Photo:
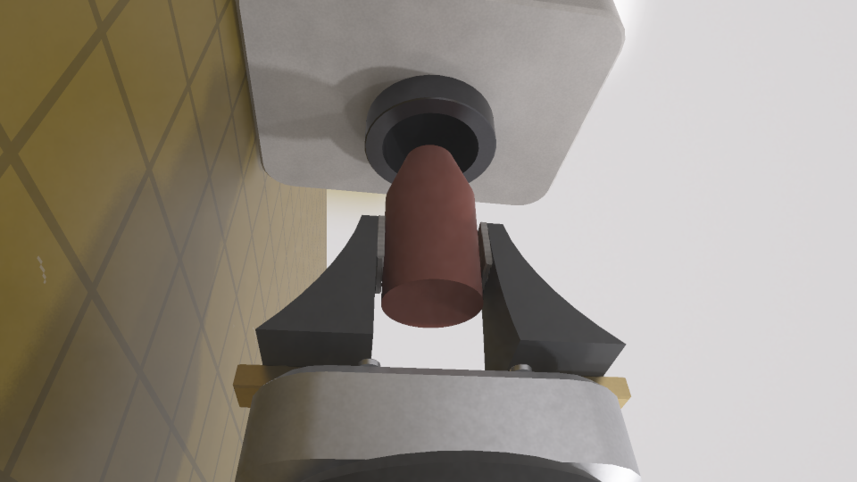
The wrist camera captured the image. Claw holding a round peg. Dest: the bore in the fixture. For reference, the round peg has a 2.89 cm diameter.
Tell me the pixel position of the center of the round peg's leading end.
(429, 162)

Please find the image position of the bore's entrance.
(430, 150)

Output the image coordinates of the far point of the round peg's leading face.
(429, 178)

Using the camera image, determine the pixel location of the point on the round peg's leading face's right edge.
(453, 161)

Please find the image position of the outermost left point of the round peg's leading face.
(405, 162)

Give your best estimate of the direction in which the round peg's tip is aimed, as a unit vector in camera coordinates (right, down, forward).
[-0.01, -0.82, 0.58]

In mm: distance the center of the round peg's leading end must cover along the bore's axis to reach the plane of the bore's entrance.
5.7 mm

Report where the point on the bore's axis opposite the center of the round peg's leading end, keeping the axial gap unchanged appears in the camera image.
(430, 162)

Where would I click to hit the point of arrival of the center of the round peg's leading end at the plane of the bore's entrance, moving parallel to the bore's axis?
(429, 150)
